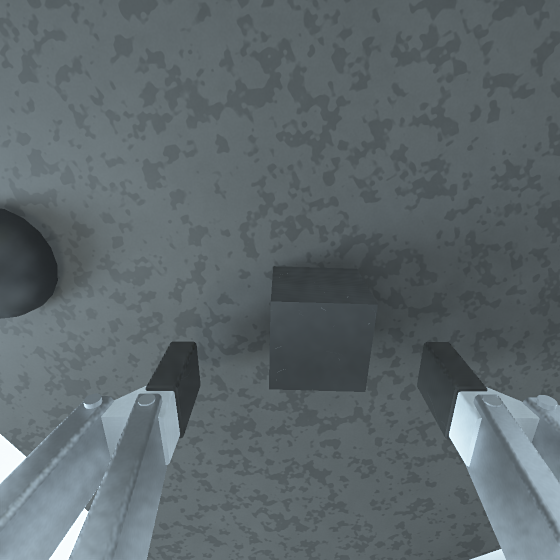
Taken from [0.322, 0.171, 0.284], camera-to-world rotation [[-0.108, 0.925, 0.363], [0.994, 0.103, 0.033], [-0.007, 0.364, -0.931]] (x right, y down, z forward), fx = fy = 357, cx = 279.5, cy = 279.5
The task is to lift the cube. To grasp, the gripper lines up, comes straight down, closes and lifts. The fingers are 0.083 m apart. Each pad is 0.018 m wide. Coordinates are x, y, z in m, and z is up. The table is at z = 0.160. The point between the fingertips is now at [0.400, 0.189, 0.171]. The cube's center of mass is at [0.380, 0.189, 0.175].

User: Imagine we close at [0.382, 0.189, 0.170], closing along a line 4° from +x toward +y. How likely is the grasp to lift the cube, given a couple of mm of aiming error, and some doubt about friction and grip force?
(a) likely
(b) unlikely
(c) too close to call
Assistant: a
